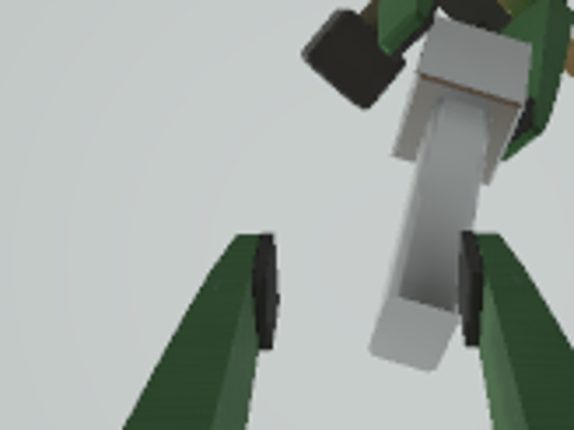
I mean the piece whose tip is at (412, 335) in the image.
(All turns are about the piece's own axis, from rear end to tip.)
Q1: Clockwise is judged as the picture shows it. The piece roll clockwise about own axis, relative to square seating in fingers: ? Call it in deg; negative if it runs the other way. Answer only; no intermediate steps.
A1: -28
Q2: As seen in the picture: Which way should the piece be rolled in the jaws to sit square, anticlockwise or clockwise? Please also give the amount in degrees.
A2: clockwise, 28°
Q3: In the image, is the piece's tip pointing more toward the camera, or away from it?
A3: toward
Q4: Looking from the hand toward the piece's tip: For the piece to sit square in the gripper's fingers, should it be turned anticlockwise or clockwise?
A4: anticlockwise
